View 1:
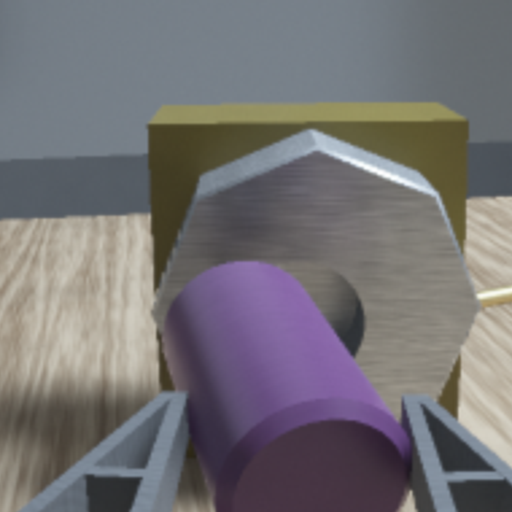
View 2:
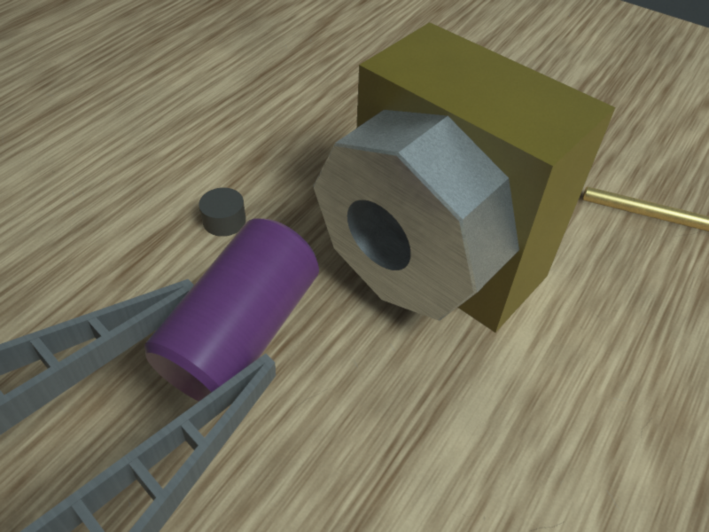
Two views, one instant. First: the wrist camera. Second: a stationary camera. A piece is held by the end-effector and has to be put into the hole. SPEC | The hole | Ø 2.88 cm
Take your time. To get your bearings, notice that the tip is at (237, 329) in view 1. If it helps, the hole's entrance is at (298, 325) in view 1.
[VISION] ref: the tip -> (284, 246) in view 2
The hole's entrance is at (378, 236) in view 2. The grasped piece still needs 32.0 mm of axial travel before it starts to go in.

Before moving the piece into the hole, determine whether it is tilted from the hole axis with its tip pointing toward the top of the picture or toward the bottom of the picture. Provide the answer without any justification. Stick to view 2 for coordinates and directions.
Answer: up
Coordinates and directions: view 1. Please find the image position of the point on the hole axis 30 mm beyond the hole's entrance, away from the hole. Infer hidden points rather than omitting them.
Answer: (306, 379)
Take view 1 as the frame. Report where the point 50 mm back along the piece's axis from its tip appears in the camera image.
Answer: (317, 487)
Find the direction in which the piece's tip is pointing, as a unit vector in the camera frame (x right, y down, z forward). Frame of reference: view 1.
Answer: [-0.30, -0.28, 0.91]
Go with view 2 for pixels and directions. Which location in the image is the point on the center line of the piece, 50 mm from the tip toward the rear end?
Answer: (186, 373)
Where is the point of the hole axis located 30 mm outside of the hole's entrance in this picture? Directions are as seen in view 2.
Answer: (317, 285)
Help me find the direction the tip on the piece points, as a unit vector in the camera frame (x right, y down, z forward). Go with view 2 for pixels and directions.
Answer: [0.49, -0.72, 0.49]
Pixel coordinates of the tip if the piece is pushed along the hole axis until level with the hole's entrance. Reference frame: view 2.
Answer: (352, 195)
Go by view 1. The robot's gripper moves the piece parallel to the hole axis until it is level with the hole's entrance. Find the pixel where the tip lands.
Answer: (239, 277)
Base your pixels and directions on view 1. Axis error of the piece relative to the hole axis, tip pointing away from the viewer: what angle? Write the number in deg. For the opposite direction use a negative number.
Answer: -7
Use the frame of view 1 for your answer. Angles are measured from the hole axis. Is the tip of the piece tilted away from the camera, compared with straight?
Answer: No
